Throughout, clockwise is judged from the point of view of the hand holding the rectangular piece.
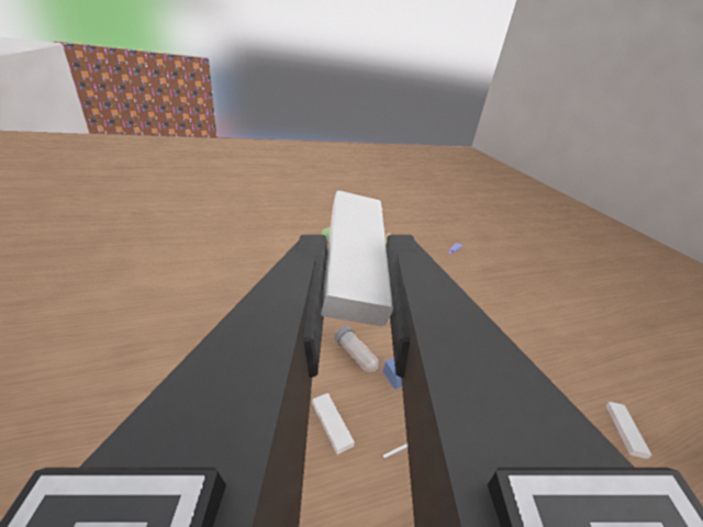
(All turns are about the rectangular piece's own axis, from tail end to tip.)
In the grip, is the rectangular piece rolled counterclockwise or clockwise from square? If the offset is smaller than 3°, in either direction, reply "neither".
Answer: Clockwise
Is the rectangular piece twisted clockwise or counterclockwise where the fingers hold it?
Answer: Clockwise
